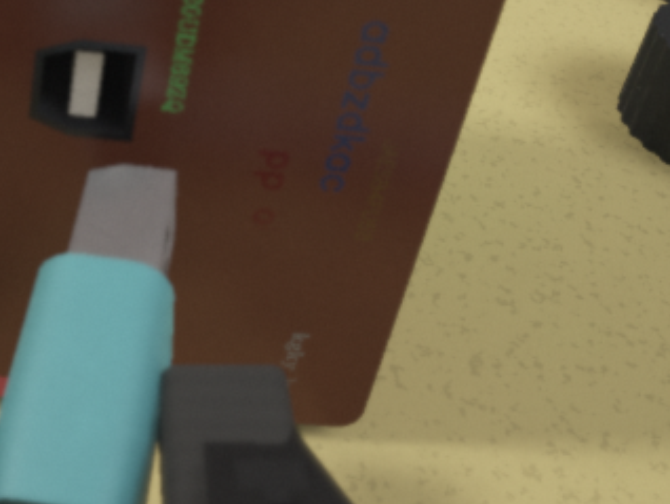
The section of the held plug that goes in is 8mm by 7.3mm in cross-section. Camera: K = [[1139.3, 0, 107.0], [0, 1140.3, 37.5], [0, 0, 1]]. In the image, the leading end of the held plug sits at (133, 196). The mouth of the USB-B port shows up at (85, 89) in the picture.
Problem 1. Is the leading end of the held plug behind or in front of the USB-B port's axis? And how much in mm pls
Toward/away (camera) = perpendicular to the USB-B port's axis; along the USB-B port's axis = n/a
8 mm behind
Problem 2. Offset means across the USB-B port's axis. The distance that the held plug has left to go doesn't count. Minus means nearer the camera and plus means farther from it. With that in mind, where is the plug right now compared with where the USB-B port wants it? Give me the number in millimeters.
+8 mm
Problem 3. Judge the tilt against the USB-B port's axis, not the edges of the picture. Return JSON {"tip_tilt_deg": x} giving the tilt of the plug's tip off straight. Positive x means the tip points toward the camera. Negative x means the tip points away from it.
{"tip_tilt_deg": 9}
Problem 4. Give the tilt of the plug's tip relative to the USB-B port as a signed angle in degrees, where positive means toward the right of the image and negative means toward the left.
+10°
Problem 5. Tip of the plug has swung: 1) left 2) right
2
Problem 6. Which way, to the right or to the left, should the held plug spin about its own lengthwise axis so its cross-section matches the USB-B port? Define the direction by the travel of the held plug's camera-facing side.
right
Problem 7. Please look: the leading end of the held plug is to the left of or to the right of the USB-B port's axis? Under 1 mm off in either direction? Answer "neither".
right
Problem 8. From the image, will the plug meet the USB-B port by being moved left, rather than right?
Yes
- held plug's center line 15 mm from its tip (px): (100, 343)
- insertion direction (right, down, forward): [0.01, -0.52, 0.86]
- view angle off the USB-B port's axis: 34 deg
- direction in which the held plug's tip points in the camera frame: [0.18, -0.63, 0.75]
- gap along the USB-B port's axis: 4 mm
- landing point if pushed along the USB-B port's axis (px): (132, 165)
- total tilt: 13 deg
